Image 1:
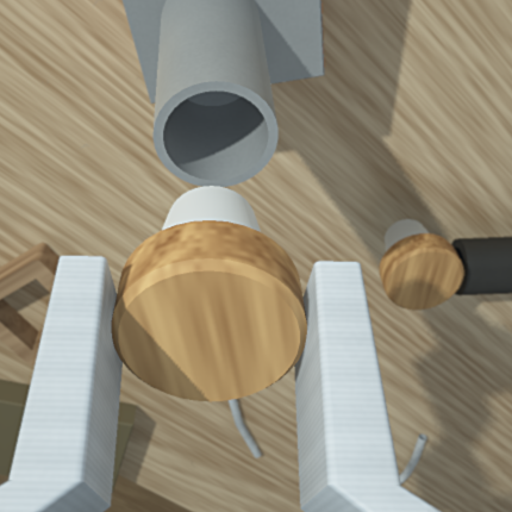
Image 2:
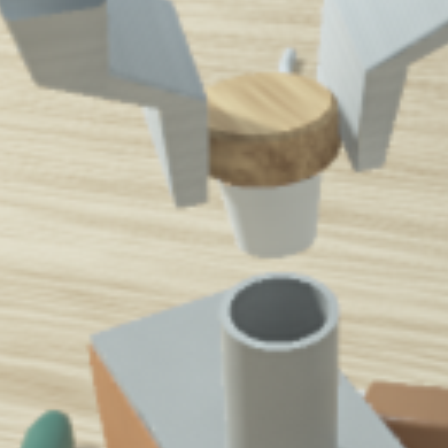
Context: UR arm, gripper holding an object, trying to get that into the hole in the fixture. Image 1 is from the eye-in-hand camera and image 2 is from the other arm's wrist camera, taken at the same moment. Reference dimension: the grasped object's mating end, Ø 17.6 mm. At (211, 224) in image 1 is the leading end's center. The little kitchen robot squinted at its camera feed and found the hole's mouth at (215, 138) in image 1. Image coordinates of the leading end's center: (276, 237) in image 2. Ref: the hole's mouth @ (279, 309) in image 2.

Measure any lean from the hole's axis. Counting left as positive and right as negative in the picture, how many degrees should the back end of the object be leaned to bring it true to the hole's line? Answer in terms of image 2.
-4°
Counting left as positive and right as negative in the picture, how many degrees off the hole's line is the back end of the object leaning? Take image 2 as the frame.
4°
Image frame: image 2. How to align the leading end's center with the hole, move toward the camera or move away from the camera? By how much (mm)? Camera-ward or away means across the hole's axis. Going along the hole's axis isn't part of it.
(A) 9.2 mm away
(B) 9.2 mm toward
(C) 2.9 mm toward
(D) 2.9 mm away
D
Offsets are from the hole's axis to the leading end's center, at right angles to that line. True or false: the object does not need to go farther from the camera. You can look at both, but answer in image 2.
False
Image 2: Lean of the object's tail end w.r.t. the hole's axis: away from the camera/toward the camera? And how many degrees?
away, 7 degrees
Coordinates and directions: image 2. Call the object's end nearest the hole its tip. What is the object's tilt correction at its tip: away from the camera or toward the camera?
The tip needs 7° away from the camera.
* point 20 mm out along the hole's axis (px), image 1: (219, 214)
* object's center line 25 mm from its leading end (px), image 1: (209, 335)
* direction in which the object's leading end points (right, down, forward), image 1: [-0.01, -0.64, 0.77]
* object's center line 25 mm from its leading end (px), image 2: (263, 108)
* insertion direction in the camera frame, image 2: [-0.10, 0.77, 0.64]
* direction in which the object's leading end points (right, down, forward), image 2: [-0.01, 0.84, 0.55]
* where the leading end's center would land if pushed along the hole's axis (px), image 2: (278, 320)
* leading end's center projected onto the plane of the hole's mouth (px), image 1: (209, 151)
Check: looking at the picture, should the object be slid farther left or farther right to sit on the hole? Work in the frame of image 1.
Farther right
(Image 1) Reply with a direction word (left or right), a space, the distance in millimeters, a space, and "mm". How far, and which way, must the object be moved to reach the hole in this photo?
right 1.3 mm
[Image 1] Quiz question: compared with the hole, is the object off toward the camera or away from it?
Away from it
